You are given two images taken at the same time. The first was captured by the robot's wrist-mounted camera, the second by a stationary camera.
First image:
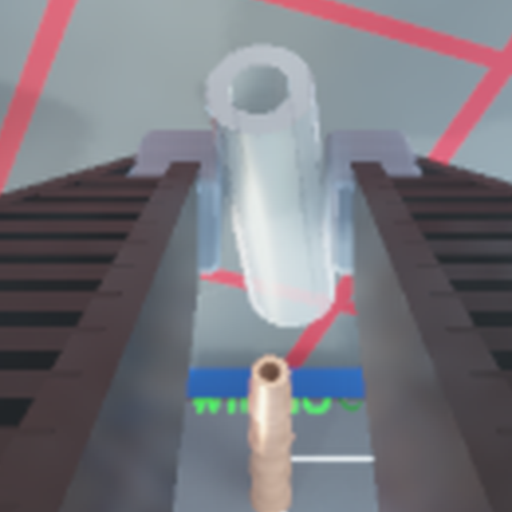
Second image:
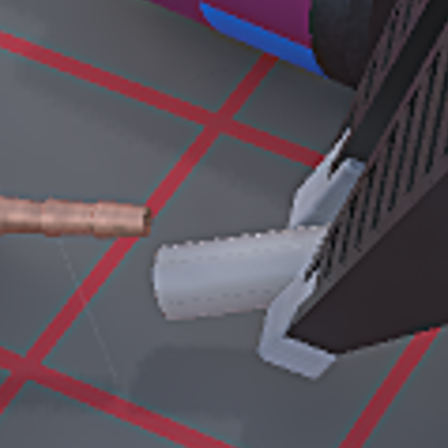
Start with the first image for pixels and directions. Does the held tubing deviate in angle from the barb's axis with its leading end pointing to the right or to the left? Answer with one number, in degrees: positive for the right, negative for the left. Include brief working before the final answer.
Leading end at (292, 288)
30 mm back along its center line: (265, 126)
If it were straight, that would be at (295, 79)
The difference has a component of 29.4 px to the left
At about 11.71 px/mm, that's 29.4 / 11.71 = 2.5 mm
Its rear end leans asin(2.5 / 30) = 5° that way, so its leading end points to the right
Answer: 5
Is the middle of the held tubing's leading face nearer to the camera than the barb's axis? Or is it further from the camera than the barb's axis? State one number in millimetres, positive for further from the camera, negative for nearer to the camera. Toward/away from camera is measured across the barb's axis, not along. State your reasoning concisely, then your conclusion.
The first image: leading end at (292, 288), barb at (270, 372)
The second image: leading end at (166, 283), barb at (147, 221)
Let g be the gap along the axis, d the offset away from the first image's camera, and s the offset to the right in the first image
s ≈ 2.2 mm
In the first image it looks 8.3 mm out along the axis: 0.55 g + 0.84 d - 0.01 s = 8.3
In the second image it looks 2.7 mm out along the axis: 0.96 g + 0.23 d - 0.17 s = 2.7
Solving: g = 1.0 mm, d = 9.3 mm
Answer: 9.3
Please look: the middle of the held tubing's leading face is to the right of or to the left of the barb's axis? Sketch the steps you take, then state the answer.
Leading end at (292, 288), barb at (270, 372)
Gap along the axis ≈ 0.9 mm
Pushed straight on, it lands at (292, 293)
Its miss has a component of 21.7 px to the right
Scale that way ≈ 10.0 px/mm
Offset = 21.7 / 10.0 = 2.2 mm
Answer: Right
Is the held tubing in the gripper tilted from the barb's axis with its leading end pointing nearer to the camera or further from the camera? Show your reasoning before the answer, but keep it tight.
If it were straight, the held tubing would be seen about 37° from end-on
It's seen about 27° from end-on
Its rear end leans 37 - 27 = 10° nearer to the camera, so its leading end points further from the camera
Answer: Further
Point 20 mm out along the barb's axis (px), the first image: (269, 243)
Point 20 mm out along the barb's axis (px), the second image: (314, 228)
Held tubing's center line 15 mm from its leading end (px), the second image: (285, 267)
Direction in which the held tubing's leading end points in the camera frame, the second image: [-0.98, 0.14, 0.13]
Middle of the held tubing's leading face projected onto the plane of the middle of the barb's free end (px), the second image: (158, 283)
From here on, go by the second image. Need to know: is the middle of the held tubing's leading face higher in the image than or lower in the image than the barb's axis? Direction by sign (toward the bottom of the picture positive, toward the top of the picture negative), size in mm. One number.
7.3
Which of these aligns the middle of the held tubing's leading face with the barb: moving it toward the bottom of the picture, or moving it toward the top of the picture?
Up
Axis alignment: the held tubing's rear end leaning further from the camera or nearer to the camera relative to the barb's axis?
Nearer
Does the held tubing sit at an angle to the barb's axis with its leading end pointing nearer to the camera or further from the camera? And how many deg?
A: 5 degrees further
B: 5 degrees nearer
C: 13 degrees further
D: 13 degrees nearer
A
